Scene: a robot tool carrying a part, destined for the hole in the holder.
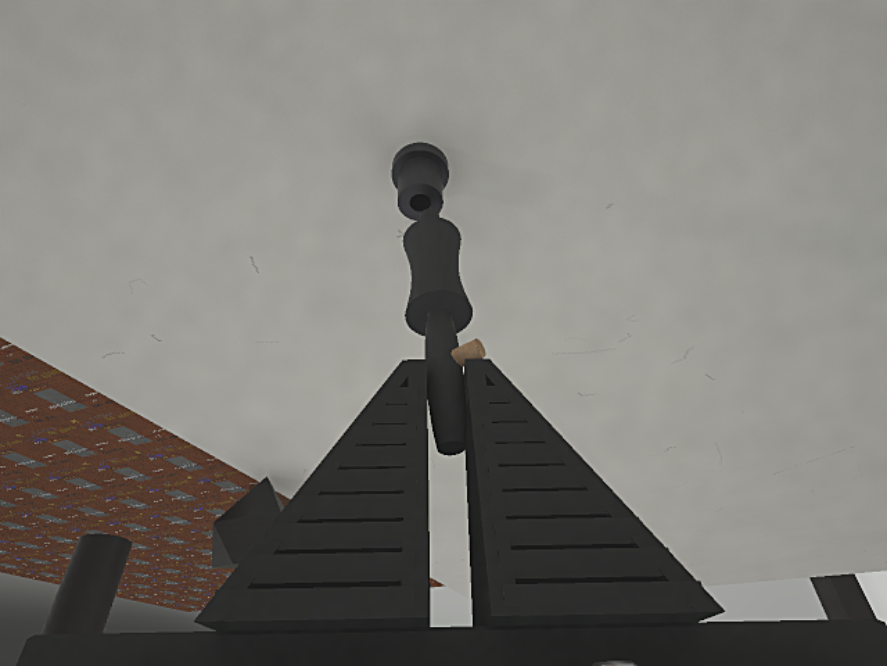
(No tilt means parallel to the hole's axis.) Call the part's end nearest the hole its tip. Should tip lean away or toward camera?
toward
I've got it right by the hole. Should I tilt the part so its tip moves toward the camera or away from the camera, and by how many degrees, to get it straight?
Tip toward the camera, 5°
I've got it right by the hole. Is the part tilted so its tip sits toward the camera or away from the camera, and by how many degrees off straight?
Tip away from the camera, 5°
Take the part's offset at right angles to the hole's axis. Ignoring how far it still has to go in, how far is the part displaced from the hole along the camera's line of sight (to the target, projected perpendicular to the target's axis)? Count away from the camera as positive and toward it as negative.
+1.9 mm
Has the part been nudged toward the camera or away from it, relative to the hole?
Away from it
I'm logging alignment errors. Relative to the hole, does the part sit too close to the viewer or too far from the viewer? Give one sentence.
It sits too far from the viewer.
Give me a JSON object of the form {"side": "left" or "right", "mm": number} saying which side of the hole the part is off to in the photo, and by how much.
{"side": "right", "mm": 2.5}
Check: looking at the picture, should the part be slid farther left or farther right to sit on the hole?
Farther left
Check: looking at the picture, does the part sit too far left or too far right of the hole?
Too far right
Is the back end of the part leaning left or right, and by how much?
Right, 2°
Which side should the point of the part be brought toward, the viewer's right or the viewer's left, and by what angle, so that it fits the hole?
The viewer's right, 2°
